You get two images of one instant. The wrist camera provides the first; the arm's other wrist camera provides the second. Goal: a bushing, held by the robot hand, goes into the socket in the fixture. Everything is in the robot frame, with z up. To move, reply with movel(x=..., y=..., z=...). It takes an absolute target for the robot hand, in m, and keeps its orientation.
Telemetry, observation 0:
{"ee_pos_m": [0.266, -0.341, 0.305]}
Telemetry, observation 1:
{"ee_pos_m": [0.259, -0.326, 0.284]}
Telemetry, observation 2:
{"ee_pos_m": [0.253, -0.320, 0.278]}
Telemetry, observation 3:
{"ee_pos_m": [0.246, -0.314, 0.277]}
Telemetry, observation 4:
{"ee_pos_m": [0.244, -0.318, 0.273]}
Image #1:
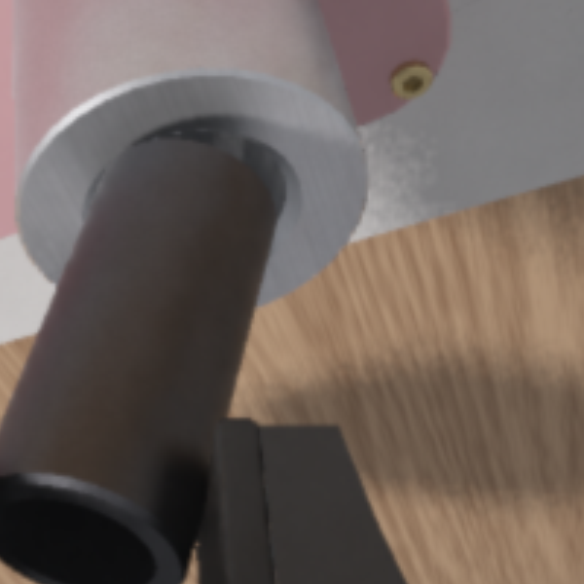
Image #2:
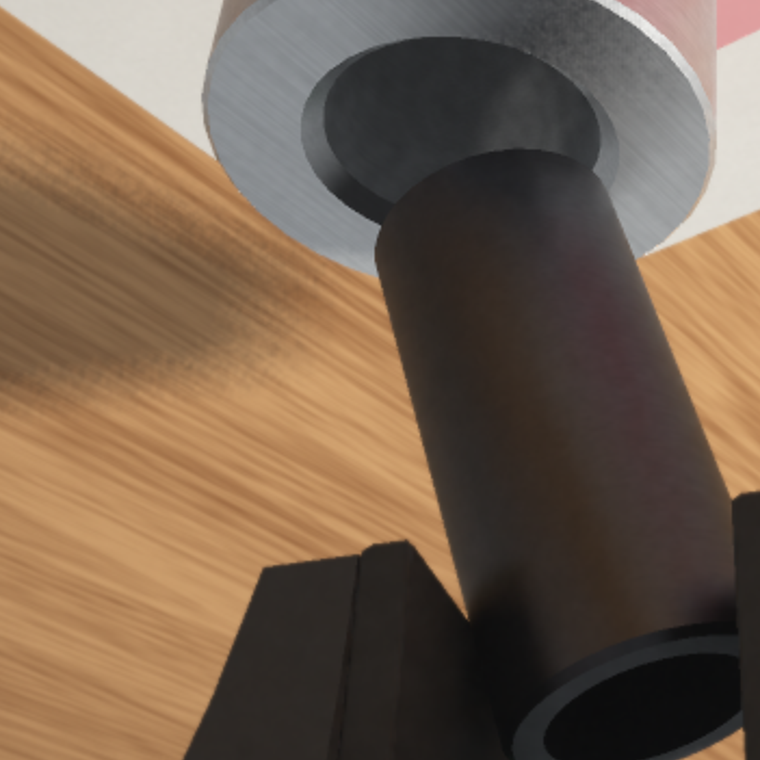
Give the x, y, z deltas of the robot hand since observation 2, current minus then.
[-0.009, 0.002, -0.005]
